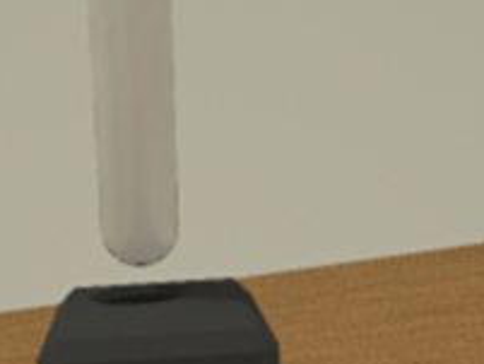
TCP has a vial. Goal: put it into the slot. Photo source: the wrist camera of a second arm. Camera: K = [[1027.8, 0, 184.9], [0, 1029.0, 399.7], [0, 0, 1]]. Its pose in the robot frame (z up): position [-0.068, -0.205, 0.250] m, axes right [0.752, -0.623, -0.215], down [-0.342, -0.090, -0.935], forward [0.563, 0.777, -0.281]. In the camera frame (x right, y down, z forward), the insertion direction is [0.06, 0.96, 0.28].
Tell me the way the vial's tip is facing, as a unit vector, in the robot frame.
[-0.09, 0.18, -0.98]

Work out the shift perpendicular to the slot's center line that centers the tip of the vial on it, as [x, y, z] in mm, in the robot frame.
[-2.7, -3.0, 0.0]

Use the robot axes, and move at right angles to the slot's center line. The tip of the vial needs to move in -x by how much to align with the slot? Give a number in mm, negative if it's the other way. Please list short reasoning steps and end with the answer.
Move right ≈ -0.4 mm, along [0.79, -0.59, -0.16]
Move away from the camera ≈ -4.0 mm, along [0.60, 0.80, 0.00]
x: -0.4 × 0.79 + -4.0 × 0.6 = -2.7 mm
Answer: 2.7

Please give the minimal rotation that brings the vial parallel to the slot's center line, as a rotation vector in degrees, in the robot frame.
[-5, 2, 1]

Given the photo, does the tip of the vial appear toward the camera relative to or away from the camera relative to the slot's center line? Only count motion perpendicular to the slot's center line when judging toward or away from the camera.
Away

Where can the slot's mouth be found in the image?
(139, 294)

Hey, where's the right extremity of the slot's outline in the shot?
(182, 291)

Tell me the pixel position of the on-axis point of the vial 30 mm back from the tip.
(130, 21)

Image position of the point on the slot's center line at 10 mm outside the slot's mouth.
(134, 216)

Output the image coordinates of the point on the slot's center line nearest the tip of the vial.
(138, 270)

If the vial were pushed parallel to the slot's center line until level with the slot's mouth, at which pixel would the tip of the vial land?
(142, 288)
